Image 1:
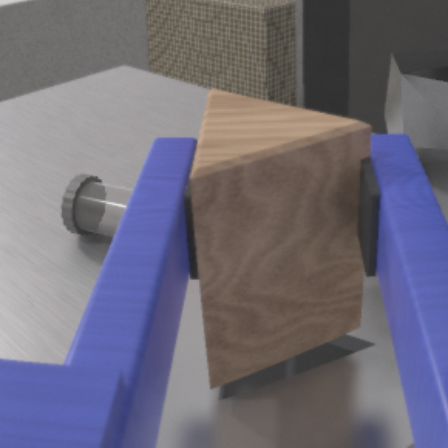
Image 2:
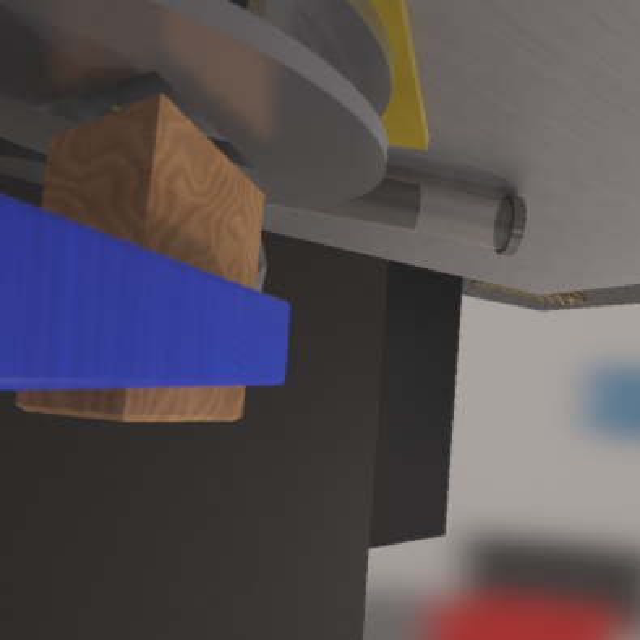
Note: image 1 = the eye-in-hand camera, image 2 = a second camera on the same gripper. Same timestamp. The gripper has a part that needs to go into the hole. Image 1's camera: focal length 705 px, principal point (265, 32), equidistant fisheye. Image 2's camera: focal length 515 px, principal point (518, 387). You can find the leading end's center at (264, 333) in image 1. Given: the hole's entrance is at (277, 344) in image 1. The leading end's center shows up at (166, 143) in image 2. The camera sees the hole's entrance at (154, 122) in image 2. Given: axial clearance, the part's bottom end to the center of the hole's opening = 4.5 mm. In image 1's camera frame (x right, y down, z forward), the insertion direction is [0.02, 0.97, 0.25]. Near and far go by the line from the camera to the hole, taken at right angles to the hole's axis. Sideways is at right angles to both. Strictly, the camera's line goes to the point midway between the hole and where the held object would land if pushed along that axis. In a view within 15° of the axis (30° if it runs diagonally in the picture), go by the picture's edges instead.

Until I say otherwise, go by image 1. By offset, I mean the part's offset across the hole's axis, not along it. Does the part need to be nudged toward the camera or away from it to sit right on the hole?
Away from it
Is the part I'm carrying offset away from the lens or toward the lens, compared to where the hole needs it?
It's offset toward the lens.
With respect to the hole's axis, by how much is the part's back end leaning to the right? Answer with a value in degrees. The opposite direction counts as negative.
0
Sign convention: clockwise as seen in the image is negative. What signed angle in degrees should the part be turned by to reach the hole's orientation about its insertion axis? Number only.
-3
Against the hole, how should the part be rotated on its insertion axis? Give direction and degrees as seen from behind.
Clockwise 3°
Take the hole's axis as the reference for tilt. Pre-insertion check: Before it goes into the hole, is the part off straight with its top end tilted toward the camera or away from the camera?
Its top end is tilted 5° toward the camera.
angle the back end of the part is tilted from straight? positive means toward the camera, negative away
+5°
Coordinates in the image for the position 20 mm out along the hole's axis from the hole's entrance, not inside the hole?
(276, 282)
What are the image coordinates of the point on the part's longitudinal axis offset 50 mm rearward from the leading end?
(258, 164)
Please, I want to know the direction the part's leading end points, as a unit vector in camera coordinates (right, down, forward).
[0.02, 0.95, 0.32]
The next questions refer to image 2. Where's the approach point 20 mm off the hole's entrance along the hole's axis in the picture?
(148, 214)
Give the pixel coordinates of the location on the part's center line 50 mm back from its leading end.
(139, 371)
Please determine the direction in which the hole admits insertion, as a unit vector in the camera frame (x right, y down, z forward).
[0.07, -1.00, -0.01]
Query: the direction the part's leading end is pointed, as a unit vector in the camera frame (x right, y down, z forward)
[0.07, -1.00, 0.07]
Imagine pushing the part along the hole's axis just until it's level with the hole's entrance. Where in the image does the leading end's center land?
(167, 122)
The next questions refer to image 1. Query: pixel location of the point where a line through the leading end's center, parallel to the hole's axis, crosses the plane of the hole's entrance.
(264, 346)
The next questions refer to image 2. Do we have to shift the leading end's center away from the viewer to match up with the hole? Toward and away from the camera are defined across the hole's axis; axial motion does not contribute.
yes
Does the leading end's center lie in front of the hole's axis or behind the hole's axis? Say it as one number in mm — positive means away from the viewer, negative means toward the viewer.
-2
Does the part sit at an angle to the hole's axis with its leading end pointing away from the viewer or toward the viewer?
away
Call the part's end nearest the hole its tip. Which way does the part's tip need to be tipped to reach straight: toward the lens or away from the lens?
Toward the lens, by 4°.
